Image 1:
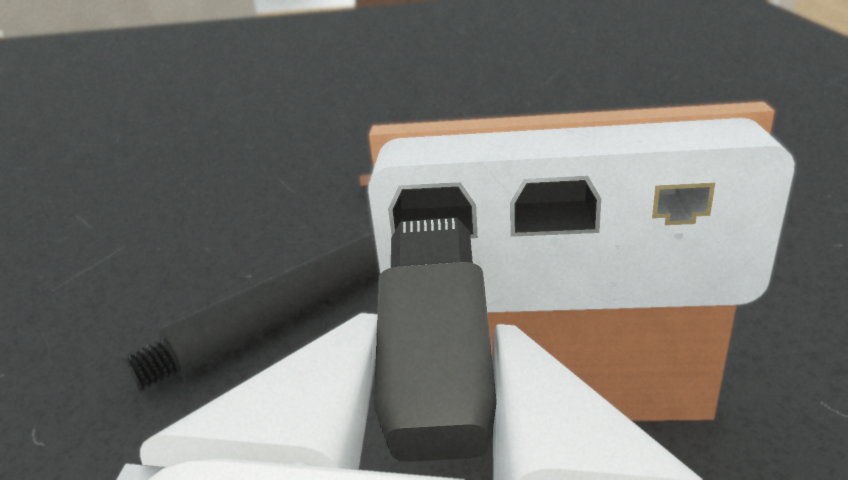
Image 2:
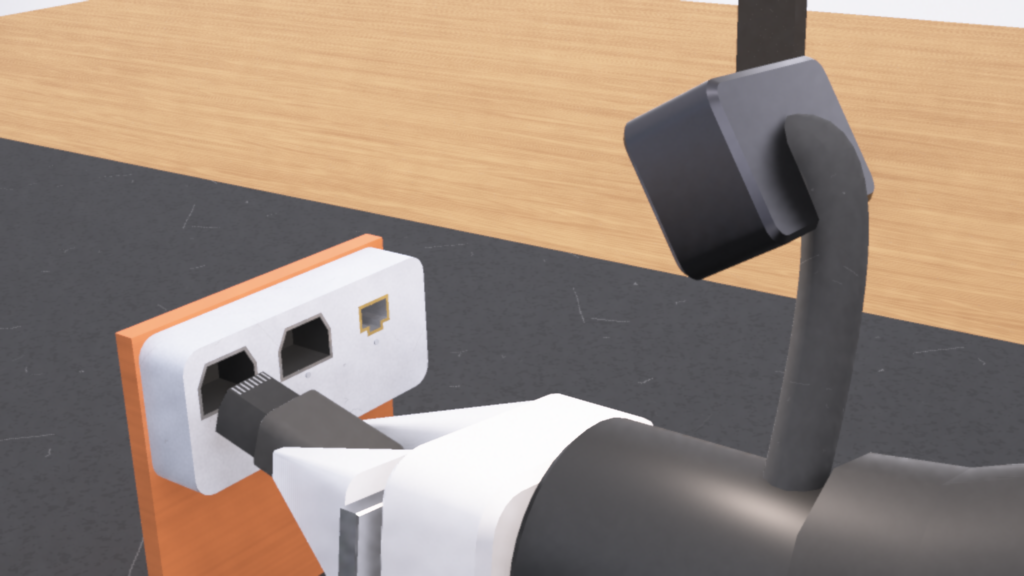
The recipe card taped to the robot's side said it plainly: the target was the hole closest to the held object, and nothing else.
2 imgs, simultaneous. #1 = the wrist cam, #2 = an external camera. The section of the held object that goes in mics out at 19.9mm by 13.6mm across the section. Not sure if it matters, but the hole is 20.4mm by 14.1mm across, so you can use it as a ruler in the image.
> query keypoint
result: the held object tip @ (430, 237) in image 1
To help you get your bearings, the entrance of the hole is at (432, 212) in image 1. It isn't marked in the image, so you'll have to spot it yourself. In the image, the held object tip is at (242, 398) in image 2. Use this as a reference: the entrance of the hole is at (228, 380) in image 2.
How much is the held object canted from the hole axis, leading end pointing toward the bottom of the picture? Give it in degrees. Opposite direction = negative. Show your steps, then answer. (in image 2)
Leading end at (242, 398)
20 mm back along its center line: (294, 433)
If it were straight, that would be at (292, 415)
The difference has a component of 15.8 px toward the bottom of the picture
At about 3.62 px/mm, that's 15.8 / 3.62 = 4.4 mm
Its rear end leans asin(4.4 / 20) = 13° that way, so its leading end points toward the top of the picture
=> -13

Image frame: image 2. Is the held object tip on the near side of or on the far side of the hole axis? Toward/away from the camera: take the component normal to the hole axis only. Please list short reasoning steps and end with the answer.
Image 2: leading end at (242, 398), hole at (228, 380)
Image 1: leading end at (430, 237), hole at (432, 212)
Let g be the gap along the axis, d the offset away from image 2's camera, and s the offset downward in image 2
s ≈ 3.6 mm
In image 2 it looks 5.5 mm out along the axis: 0.71 g + 0.7 d = 5.5
In image 1 it looks 0.4 mm across the axis (right is positive): 0.91 d - 0.41 s = 0.4
Solving: g = 5.7 mm, d = 2.1 mm
=> Far side

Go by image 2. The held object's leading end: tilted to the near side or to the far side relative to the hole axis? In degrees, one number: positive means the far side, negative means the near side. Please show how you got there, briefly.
Leading end at (242, 398)
20 mm back along its center line: (294, 433)
If it were straight, that would be at (292, 415)
The difference has a component of 10.3 px to the far side
At about 2.4 px/mm, that's 10.3 / 2.4 = 4.3 mm
Its rear end leans asin(4.3 / 20) = 12° that way, so its leading end points to the near side
=> -12

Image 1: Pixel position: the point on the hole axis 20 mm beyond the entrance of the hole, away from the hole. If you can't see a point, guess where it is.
(427, 253)

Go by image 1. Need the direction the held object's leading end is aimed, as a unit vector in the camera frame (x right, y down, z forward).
[-0.02, -0.74, 0.67]

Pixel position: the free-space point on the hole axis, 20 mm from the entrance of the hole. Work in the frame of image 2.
(277, 397)

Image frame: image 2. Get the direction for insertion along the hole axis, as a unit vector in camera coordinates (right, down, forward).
[-0.80, -0.19, 0.57]

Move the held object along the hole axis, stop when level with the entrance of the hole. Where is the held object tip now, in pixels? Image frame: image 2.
(228, 394)

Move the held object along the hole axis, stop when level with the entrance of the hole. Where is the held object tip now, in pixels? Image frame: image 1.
(432, 226)

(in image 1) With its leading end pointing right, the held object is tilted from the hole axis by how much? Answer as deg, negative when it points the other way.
-6

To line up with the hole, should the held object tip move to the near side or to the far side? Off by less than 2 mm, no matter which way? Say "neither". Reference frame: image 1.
Near side

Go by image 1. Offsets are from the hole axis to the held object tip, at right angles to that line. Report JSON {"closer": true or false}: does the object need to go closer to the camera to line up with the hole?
{"closer": true}
